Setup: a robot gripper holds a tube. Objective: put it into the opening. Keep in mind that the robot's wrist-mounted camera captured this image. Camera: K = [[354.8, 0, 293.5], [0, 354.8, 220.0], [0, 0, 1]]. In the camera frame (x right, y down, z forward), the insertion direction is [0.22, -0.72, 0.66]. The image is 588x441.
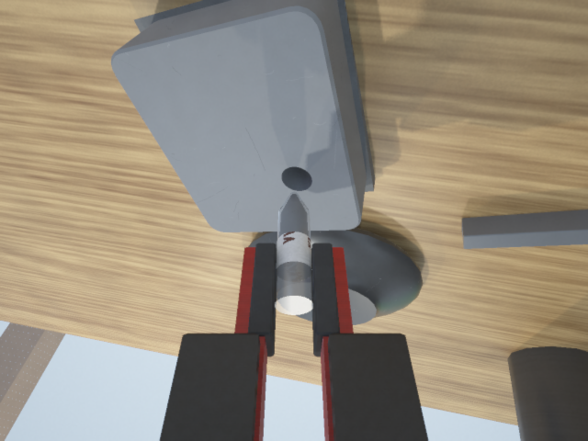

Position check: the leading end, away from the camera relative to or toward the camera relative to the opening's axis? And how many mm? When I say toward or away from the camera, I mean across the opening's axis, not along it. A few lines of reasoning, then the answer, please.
Leading end at [294, 194], opening at [296, 179]
Gap along the axis ≈ 4.0 mm
Pushed straight in, it lands at [296, 187]
Its miss has a component of 7.4 px away from the camera
Scale that way ≈ 2.03 px/mm
Offset = 7.4 / 2.03 = 3.6 mm
Final answer: away, 3.6 mm
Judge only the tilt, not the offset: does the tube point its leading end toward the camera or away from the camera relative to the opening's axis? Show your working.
Leading end at [294, 194]
30 mm back along its center line: [294, 263]
If it were straight, that would be at [272, 261]
The difference has a component of 2.9 px toward the camera
At about 1.87 px/mm, that's 2.9 / 1.87 = 1.6 mm
Its rear end leans asin(1.6 / 30) = 3° that way, so its leading end points away from the camera
Final answer: away
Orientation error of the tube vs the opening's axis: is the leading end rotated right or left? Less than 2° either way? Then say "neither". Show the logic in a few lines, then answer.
Leading end at [294, 194]
30 mm back along its center line: [294, 263]
If it were straight, that would be at [272, 261]
The difference has a component of 20.8 px right
At about 3.31 px/mm, that's 20.8 / 3.31 = 6.3 mm
Its rear end leans asin(6.3 / 30) = 12° that way, so its leading end points left
Final answer: left
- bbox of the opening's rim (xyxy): [281, 166, 312, 191]
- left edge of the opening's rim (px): [281, 174]
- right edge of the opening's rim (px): [311, 184]
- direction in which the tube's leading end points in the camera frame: [0.00, -0.74, 0.67]
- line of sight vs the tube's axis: 43°
